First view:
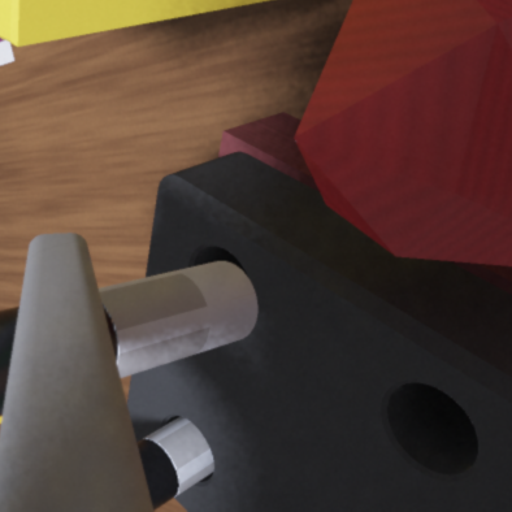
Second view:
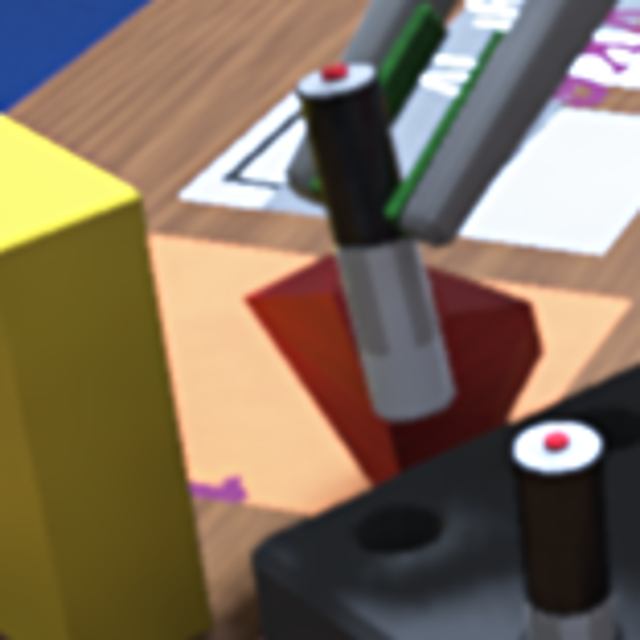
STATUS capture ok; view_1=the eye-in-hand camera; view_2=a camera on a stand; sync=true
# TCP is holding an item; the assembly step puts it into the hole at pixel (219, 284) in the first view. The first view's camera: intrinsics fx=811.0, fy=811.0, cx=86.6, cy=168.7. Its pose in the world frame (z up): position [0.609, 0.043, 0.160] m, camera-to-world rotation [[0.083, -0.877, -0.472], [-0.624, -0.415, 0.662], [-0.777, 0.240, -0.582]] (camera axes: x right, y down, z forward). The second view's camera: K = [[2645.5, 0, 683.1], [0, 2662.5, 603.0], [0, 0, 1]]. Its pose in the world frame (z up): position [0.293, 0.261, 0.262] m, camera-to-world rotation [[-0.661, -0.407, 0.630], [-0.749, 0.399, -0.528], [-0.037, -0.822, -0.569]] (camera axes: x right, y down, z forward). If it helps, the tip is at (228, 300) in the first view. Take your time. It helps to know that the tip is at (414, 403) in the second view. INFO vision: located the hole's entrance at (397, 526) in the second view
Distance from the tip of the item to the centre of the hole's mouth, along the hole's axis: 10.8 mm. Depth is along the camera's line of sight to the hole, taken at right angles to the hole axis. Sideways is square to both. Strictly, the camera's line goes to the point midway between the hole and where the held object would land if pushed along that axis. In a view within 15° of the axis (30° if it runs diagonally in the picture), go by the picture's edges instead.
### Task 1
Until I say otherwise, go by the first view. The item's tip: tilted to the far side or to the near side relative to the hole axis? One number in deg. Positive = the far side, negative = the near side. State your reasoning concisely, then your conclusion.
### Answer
Tip at (228, 300)
10 mm back along its center line: (174, 315)
If it were straight, that would be at (173, 327)
The difference has a component of 4.7 px to the near side
At about 4.89 px/mm, that's 4.7 / 4.89 = 1.0 mm
Its tail end leans asin(1.0 / 10) = 6° that way, so its tip points to the far side
Answer: 6
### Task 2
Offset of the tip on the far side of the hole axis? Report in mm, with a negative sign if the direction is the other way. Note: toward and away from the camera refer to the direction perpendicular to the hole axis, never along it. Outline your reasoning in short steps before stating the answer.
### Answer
The first view: tip at (228, 300), hole at (219, 284)
The second view: tip at (414, 403), hole at (397, 526)
Let g be the gap along the axis, d the offset away from the first view's camera, and s the offset downward in the first view
s ≈ 2.5 mm
In the first view it looks -0.2 mm out along the axis: 0.75 g + 0.66 d - 0.01 s = -0.2
In the second view it looks 15.7 mm out along the axis: 0.84 g - 0.53 d - 0.07 s = 15.7
Solving: g = 10.9 mm, d = -12.7 mm
Answer: -12.7
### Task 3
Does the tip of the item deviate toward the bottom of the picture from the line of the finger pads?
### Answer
Yes
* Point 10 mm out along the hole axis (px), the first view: (171, 307)
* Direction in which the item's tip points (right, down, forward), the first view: [0.78, -0.08, 0.62]
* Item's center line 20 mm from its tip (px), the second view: (380, 260)
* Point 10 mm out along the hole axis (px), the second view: (390, 460)
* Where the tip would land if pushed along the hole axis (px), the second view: (422, 473)
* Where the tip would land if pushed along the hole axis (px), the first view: (280, 274)
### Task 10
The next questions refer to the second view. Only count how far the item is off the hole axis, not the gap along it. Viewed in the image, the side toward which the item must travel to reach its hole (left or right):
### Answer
Left
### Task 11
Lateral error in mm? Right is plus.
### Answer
3.9 mm
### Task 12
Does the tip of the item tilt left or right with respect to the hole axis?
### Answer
Right
